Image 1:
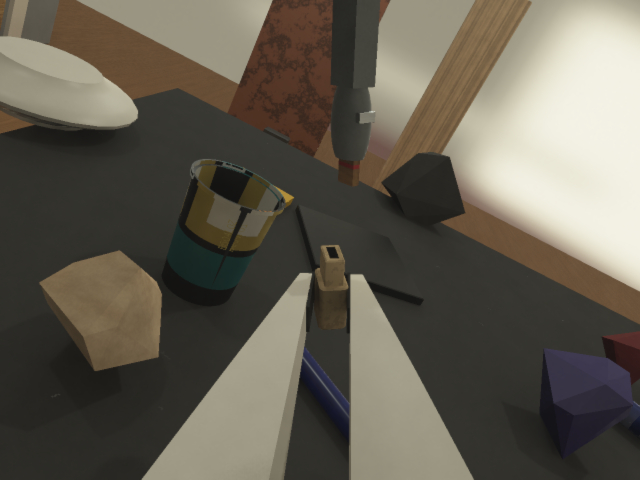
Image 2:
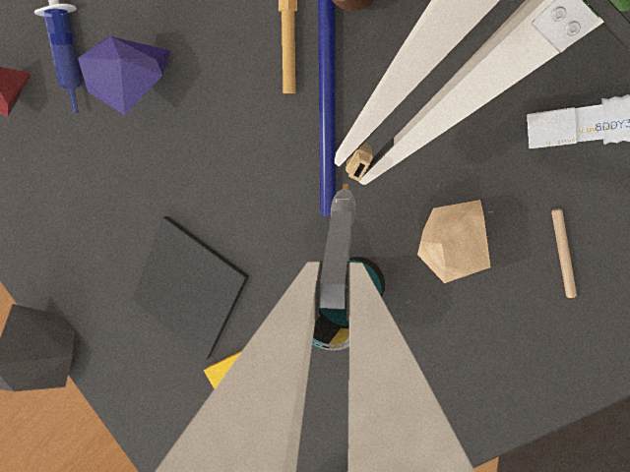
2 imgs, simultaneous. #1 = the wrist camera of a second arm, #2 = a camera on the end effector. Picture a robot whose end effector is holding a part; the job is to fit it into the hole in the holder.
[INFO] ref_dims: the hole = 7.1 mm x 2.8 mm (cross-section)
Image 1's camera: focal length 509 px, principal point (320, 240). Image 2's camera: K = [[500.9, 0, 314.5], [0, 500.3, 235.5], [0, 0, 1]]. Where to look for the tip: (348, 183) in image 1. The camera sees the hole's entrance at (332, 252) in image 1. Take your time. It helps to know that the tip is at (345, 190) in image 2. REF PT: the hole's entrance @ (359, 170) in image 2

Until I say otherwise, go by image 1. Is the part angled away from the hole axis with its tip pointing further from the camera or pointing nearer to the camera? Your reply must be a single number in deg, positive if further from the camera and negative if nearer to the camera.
-5

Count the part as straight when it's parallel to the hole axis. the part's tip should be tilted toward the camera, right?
no

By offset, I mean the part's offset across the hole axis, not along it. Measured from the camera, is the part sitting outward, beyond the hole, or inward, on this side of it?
Outward

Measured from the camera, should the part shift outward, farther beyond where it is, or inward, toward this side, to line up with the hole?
Inward

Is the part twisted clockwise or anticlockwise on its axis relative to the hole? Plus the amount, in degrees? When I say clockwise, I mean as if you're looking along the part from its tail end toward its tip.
anticlockwise, 27°

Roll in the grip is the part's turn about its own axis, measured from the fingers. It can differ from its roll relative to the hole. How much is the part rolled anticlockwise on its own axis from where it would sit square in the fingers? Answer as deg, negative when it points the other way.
0
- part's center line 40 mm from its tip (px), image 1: (354, 34)
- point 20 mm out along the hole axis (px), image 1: (335, 190)
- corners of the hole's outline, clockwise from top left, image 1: (326, 247), (334, 246), (339, 258), (329, 258)
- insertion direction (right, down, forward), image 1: [-0.03, 0.88, 0.47]
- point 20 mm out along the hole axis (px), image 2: (360, 186)
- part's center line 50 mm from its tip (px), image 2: (337, 255)
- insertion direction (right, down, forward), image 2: [0.07, -0.46, 0.89]
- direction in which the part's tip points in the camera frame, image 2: [0.11, -0.53, 0.84]
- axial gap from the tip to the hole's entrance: 20.2 mm
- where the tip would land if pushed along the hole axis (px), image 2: (346, 174)
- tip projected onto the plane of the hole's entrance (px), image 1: (344, 244)
